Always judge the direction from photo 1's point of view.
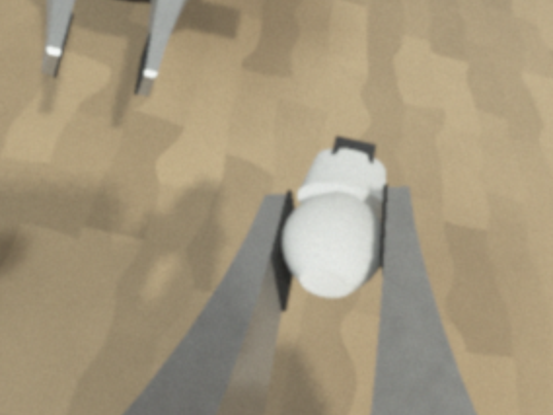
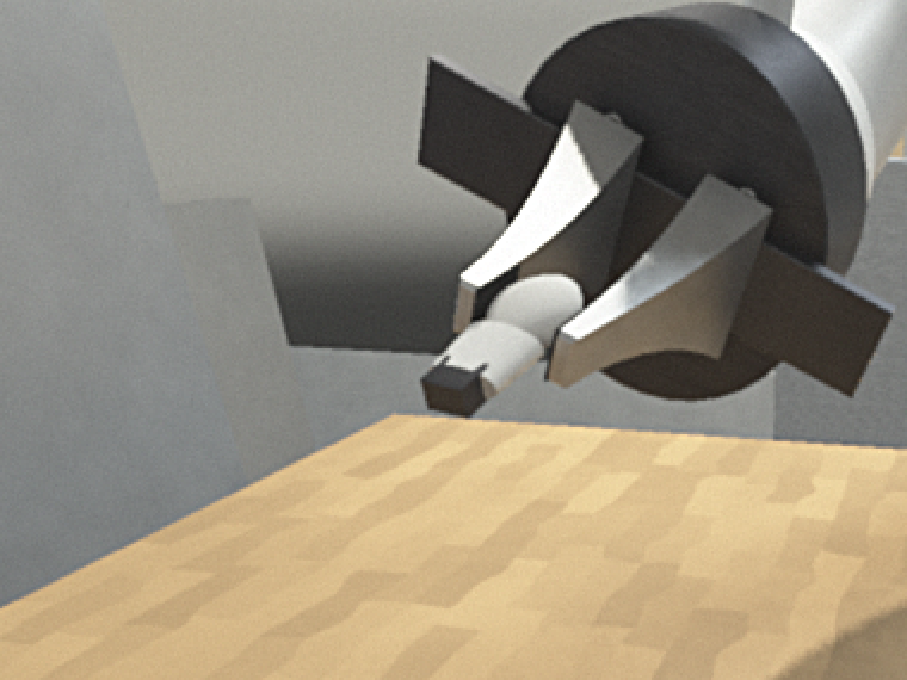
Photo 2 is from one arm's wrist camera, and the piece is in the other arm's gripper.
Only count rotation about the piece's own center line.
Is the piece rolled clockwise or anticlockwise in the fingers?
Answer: Clockwise

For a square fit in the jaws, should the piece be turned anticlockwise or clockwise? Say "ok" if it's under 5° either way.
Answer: Anticlockwise
